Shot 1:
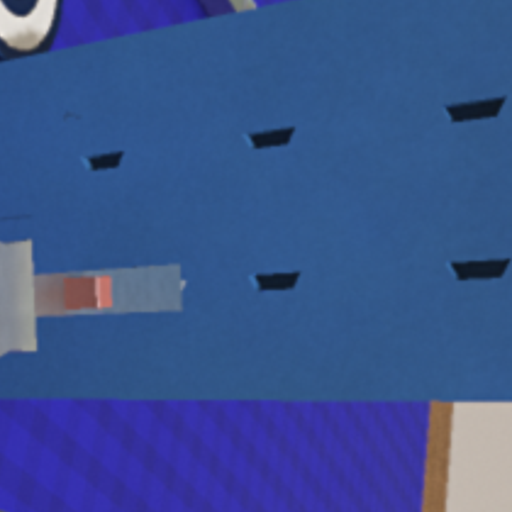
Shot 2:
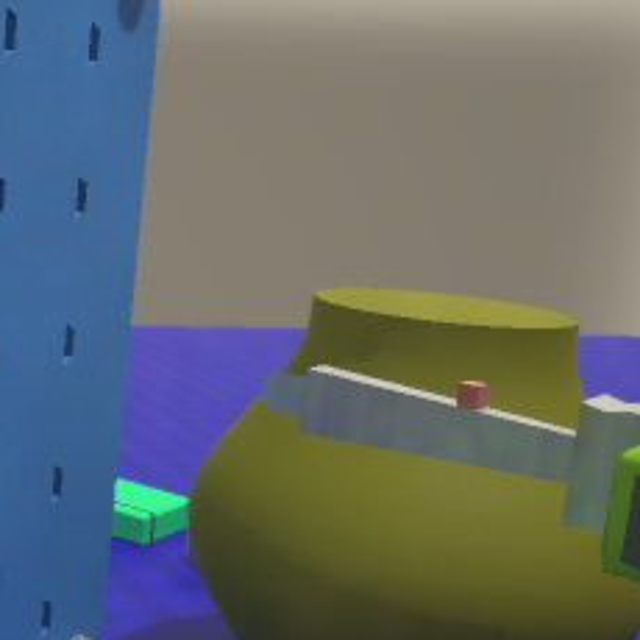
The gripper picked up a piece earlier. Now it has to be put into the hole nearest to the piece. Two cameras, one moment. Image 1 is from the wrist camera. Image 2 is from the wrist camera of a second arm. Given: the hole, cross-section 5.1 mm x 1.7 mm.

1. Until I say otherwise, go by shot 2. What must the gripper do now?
It's lined up and straight, so guide it straight in.
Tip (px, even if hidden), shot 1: [166, 288]
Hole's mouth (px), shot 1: [274, 281]
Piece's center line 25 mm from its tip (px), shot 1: [11, 297]
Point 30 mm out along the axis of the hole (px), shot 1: [154, 288]
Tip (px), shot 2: [265, 388]
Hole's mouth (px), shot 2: [69, 344]
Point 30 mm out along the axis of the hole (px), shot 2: [285, 392]
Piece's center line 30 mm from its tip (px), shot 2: [554, 453]
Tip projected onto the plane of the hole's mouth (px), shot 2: [69, 344]
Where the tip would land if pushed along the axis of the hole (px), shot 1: [274, 281]
